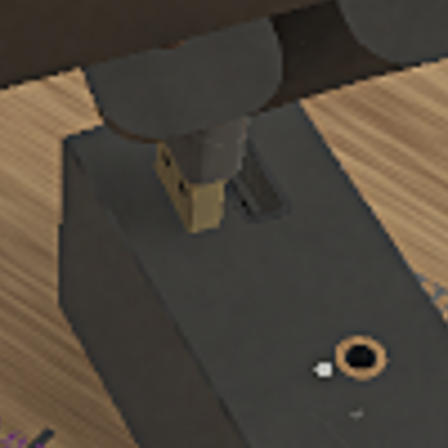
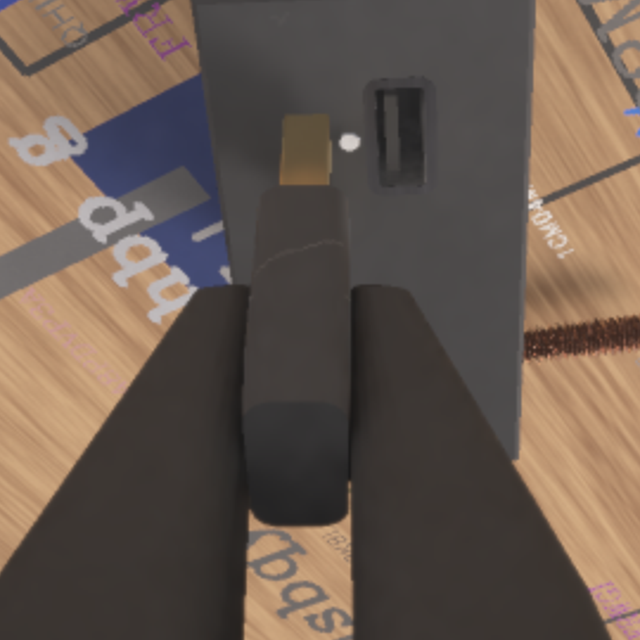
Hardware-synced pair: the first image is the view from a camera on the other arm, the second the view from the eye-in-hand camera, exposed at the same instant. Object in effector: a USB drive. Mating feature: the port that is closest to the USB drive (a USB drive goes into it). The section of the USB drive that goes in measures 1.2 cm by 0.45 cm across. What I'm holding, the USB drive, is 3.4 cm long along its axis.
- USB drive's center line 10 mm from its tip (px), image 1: (192, 148)
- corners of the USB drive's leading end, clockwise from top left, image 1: (154, 168), (184, 159), (220, 225), (189, 235)
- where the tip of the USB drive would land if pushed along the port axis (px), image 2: (309, 148)
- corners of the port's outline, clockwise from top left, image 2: (374, 88), (424, 86), (426, 185), (379, 186)
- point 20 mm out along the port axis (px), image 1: (257, 78)
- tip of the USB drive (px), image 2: (308, 159)
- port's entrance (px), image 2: (401, 138)
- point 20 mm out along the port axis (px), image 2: (411, 281)
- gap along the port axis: 1.9 mm
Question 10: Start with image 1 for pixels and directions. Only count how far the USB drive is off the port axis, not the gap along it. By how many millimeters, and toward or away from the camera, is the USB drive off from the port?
5.5 mm toward the camera.
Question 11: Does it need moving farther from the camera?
Yes.
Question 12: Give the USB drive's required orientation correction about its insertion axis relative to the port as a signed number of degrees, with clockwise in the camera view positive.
-3°
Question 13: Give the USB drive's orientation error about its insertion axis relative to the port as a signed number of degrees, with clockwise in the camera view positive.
3°
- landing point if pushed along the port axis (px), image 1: (186, 205)
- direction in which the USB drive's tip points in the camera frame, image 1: [-0.08, 0.57, 0.82]
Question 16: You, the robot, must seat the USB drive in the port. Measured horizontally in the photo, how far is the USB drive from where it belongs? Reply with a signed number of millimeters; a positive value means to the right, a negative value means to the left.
-7.9 mm
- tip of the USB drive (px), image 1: (186, 196)
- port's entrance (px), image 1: (247, 180)
